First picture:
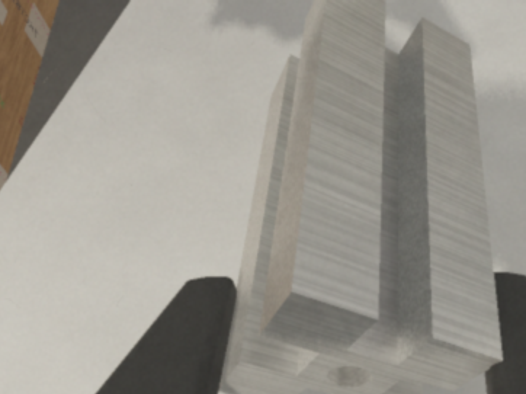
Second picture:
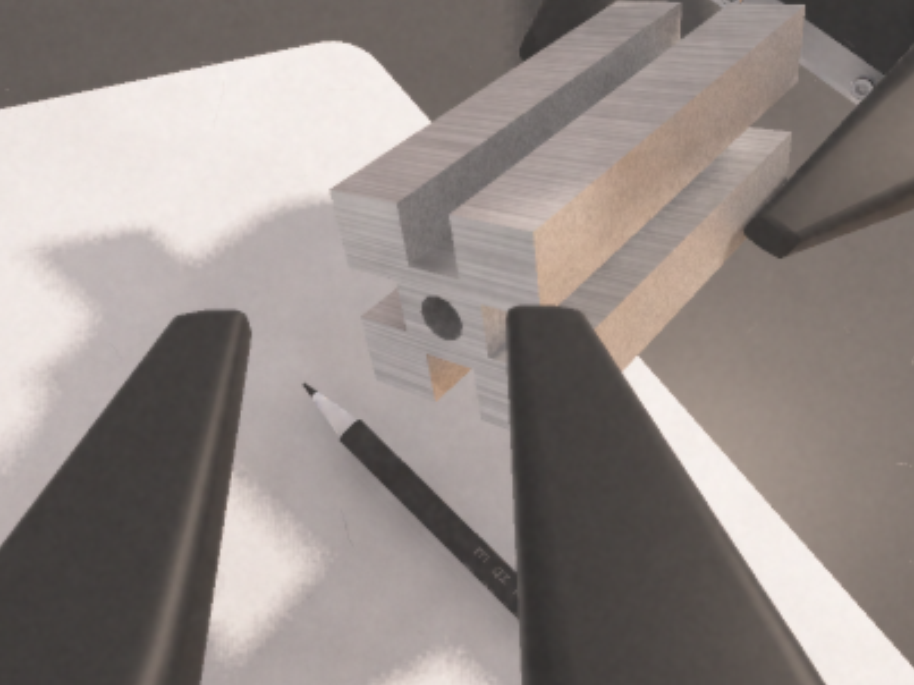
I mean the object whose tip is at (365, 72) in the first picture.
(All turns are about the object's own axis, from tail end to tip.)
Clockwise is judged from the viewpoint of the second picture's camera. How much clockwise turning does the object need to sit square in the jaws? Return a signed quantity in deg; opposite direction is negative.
32
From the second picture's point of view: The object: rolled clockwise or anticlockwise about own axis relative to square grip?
anticlockwise
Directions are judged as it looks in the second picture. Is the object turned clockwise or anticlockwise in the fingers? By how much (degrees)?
32° anticlockwise
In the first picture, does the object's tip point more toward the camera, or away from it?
away
